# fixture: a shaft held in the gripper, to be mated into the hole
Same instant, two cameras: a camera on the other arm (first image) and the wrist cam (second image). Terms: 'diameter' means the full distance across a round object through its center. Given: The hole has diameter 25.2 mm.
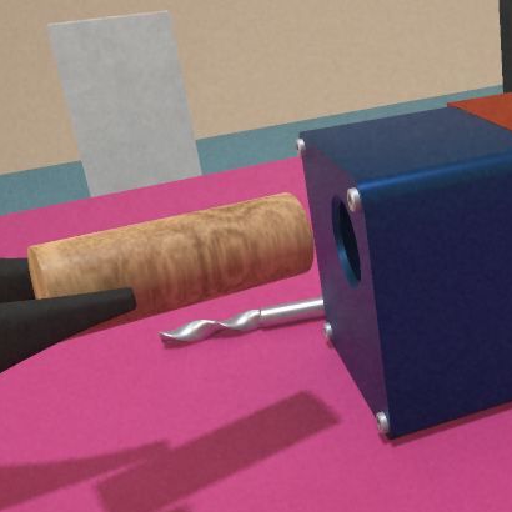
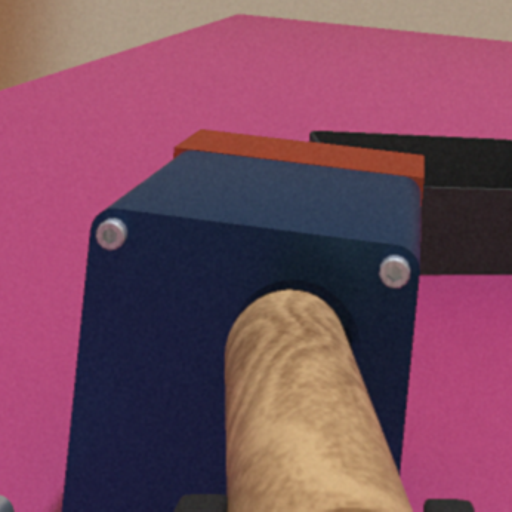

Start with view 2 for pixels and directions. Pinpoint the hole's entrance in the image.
(294, 346)

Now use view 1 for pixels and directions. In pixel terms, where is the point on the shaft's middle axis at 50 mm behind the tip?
(114, 277)

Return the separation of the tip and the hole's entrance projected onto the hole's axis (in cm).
1.48 cm

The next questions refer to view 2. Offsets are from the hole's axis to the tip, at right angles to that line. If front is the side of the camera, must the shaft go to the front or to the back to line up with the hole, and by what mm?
To the back, 6.1 mm.

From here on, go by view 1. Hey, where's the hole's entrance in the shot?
(345, 242)

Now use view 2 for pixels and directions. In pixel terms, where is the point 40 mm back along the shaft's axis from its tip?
(309, 473)

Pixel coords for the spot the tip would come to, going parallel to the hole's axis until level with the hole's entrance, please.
(298, 318)

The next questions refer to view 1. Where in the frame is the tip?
(293, 233)

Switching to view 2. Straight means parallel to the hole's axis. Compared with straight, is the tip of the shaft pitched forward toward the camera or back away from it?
The tip is pitched back away from the camera.

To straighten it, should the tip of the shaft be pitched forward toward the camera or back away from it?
The tip should be pitched forward toward the camera.

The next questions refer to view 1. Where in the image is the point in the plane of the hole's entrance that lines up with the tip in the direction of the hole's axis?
(343, 222)

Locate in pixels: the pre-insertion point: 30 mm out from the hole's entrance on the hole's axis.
(244, 264)

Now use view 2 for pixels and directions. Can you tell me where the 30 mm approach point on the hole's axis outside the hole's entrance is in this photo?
(265, 428)

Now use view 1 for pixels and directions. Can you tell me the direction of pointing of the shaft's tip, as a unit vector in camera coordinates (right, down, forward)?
[0.79, -0.21, 0.57]

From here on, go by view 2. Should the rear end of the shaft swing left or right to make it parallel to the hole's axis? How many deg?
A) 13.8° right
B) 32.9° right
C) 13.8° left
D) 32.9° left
C

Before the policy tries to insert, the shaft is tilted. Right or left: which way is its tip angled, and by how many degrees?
Left, 13.8 degrees

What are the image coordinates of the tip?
(285, 351)

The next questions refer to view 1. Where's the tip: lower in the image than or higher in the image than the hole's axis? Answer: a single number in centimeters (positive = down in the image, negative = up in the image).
-0.58

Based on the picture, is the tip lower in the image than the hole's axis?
no

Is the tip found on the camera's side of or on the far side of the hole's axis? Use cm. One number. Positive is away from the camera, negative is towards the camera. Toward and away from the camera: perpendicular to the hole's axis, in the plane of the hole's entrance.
-0.25

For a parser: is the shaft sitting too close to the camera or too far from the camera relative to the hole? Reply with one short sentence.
It is too close to the camera.
